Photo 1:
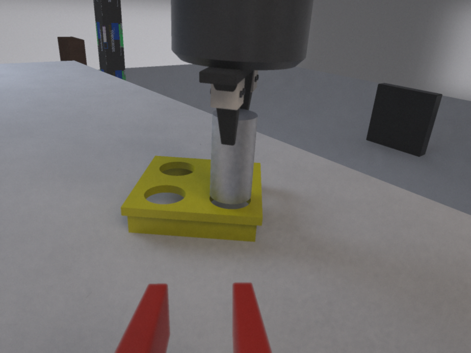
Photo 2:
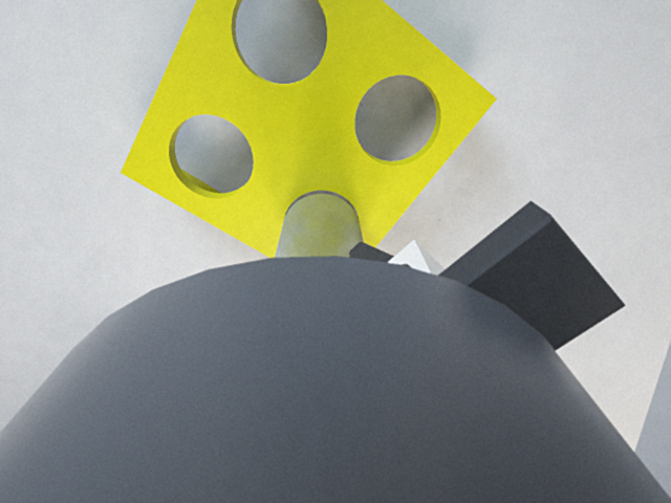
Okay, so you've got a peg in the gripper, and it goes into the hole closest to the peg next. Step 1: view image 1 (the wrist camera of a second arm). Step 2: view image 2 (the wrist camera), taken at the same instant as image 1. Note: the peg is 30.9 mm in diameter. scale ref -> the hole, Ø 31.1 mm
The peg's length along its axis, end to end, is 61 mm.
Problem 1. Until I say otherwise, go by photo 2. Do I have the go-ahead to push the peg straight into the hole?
Yes. It's lined up and straight, so slide it straight in.
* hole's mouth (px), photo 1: (230, 198)
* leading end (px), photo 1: (230, 194)
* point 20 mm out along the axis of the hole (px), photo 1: (231, 174)
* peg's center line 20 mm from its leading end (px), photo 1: (231, 169)
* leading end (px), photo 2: (321, 231)
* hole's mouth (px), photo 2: (321, 226)
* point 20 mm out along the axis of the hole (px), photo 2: (321, 248)
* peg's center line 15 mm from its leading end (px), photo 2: (321, 247)
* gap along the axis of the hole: 4.1 mm
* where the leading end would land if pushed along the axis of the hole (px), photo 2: (321, 226)
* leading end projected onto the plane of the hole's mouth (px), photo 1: (230, 198)
